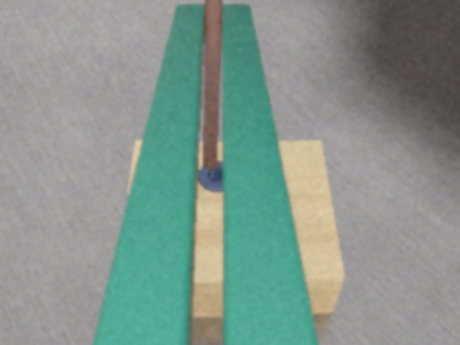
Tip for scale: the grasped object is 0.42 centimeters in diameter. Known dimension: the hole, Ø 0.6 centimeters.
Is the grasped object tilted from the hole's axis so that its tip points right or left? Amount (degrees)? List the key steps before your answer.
Tip at (210, 164)
50 mm back along its center line: (213, 22)
If it were straight, that would be at (208, 23)
The difference has a component of 5.0 px right
At about 4.3 px/mm, that's 5.0 / 4.3 = 1.2 mm
Its upper end leans asin(1.2 / 50) = 1° that way, so its tip points left
=> 1° left

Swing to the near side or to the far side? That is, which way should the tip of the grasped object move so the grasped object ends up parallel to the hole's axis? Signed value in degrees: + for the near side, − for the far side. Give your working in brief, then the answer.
Tip at (210, 164)
50 mm back along its center line: (213, 22)
If it were straight, that would be at (208, 23)
The difference has a component of 0.1 px to the far side
At about 2.49 px/mm, that's 0.1 / 2.49 = 0.0 mm
Its upper end leans asin(0.0 / 50) = 0° that way
=> 0

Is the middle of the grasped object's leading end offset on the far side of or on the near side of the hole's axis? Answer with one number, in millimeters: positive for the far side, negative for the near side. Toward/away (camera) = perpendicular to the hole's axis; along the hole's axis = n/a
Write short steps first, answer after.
Tip at (210, 164), hole at (217, 174)
Gap along the axis ≈ 9.6 mm
Pushed straight in, it lands at (210, 184)
Its miss has a component of 10.5 px to the near side
Scale that way ≈ 2.53 px/mm
Offset = 10.5 / 2.53 = 4.2 mm
=> -4.2
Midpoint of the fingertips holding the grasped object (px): (213, 12)
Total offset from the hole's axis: 4.6 mm
